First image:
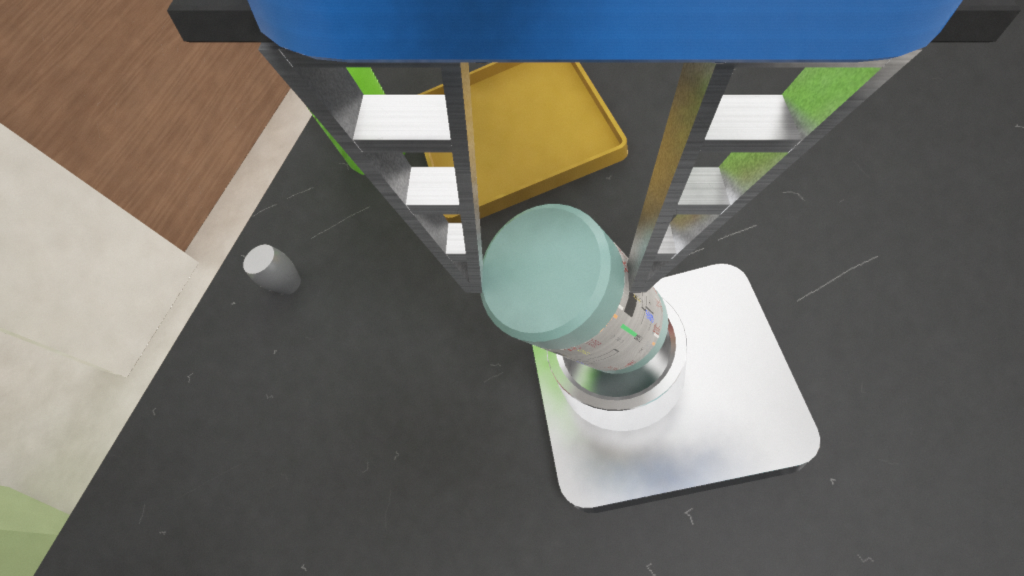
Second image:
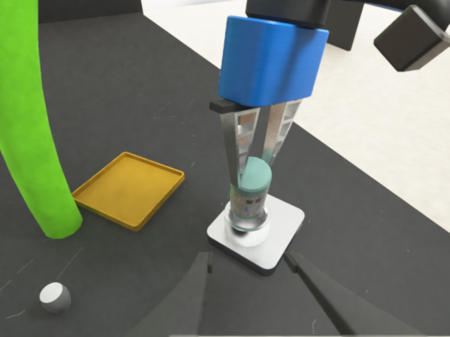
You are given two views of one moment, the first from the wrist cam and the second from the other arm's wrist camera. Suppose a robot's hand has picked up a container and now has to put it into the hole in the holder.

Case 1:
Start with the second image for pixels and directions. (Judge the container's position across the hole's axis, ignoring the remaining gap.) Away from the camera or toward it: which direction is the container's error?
Away from the camera.

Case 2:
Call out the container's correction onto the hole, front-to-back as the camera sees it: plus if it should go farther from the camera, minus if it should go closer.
-4.6 mm

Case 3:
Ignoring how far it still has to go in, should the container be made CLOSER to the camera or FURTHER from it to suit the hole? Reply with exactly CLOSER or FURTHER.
CLOSER

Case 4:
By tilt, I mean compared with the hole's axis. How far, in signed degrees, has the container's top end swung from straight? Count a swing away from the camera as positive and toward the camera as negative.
-18°

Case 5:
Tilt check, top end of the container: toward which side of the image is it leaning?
Right

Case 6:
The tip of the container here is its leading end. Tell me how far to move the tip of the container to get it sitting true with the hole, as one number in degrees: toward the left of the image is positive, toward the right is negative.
-2°

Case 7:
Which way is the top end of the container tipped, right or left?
It's tipped right.

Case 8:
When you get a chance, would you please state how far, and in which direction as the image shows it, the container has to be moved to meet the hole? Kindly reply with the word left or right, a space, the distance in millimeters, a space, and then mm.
right 1.9 mm

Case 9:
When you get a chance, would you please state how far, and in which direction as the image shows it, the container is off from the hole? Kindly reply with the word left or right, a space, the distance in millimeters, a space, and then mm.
left 1.9 mm
